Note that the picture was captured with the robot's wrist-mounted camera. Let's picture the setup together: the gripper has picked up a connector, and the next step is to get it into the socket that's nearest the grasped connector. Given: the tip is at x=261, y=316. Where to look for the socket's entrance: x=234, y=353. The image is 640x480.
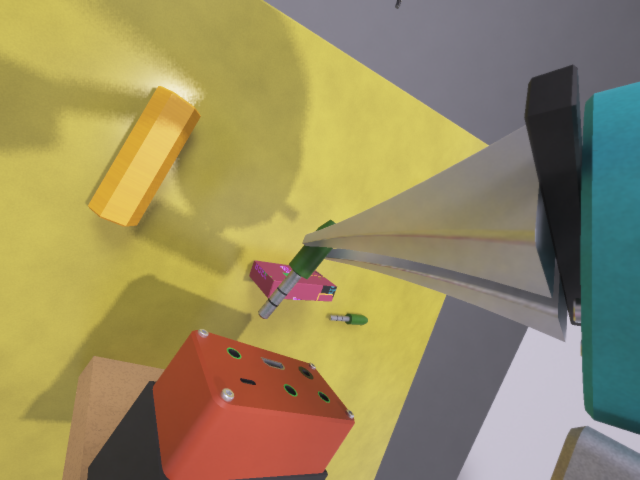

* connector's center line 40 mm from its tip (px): x=310, y=256
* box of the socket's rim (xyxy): [228, 348, 239, 357]
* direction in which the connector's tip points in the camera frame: [-0.63, 0.78, 0.02]
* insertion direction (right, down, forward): [-0.57, 0.82, -0.06]
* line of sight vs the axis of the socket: 67 deg
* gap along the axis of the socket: 23.1 mm
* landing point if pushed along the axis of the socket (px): x=235, y=353

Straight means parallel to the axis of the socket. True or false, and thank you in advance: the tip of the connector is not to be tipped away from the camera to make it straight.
True

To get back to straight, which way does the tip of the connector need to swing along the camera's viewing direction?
Toward the camera

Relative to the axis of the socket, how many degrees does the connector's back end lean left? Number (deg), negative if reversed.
-4

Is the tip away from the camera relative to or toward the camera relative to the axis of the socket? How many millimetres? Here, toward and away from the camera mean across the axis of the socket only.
away, 0.8 mm
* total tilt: 6 deg
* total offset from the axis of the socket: 1.2 mm
